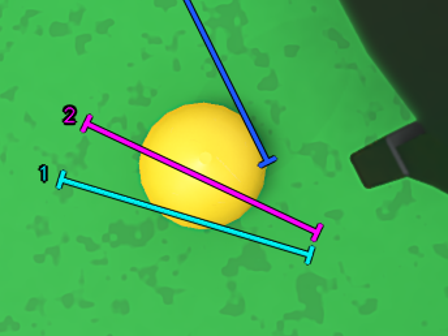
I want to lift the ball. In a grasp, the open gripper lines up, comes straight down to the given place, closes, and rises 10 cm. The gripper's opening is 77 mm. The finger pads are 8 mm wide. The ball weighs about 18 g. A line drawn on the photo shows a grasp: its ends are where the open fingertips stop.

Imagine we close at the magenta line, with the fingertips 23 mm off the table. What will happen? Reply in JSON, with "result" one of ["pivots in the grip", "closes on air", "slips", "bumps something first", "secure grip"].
{"result": "secure grip"}
